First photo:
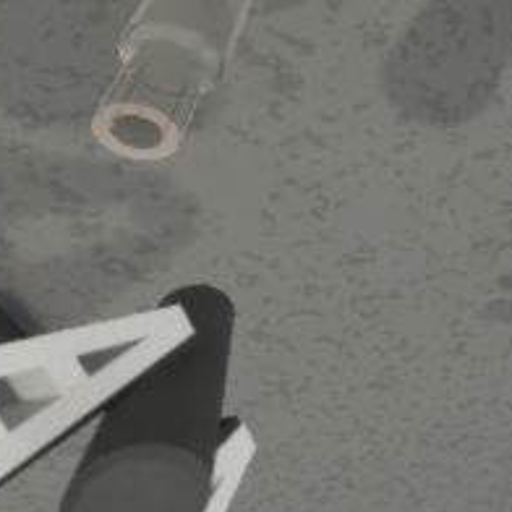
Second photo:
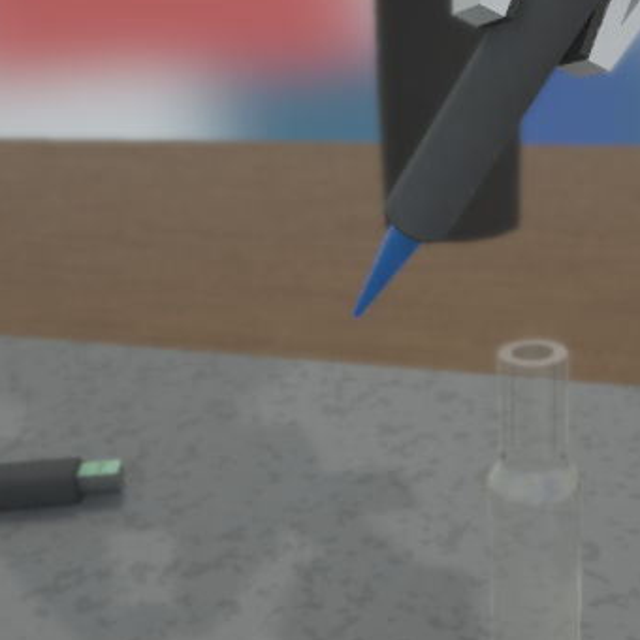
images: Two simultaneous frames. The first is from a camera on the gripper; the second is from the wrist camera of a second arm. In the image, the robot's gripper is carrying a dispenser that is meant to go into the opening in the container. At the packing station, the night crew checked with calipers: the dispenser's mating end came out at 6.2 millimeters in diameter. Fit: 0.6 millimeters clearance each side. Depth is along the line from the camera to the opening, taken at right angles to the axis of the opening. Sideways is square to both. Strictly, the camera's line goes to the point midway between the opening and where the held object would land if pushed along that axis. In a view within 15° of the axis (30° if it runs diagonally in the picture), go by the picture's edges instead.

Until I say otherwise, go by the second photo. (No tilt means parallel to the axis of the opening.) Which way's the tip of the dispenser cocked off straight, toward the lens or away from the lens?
Away
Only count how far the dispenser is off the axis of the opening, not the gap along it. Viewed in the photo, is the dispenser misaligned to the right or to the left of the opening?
Left
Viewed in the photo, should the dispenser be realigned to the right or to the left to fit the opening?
Right
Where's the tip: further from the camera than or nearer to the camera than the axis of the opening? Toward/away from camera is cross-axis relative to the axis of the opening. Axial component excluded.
Nearer
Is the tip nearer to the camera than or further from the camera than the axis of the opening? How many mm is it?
Nearer, 5 mm
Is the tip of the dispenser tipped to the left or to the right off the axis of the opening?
Left
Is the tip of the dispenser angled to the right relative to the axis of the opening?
No
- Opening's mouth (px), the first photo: (137, 132)
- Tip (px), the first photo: (205, 285)
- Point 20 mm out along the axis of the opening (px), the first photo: (99, 208)
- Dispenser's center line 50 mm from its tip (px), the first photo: (175, 379)
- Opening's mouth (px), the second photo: (532, 352)
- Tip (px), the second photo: (355, 315)
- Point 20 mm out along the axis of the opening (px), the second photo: (531, 242)
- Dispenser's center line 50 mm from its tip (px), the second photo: (513, 62)
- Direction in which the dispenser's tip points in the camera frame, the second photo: [-0.49, 0.70, 0.51]
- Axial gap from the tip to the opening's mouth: 10 mm
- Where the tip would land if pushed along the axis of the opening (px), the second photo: (360, 370)
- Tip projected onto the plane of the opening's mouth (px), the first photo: (215, 249)
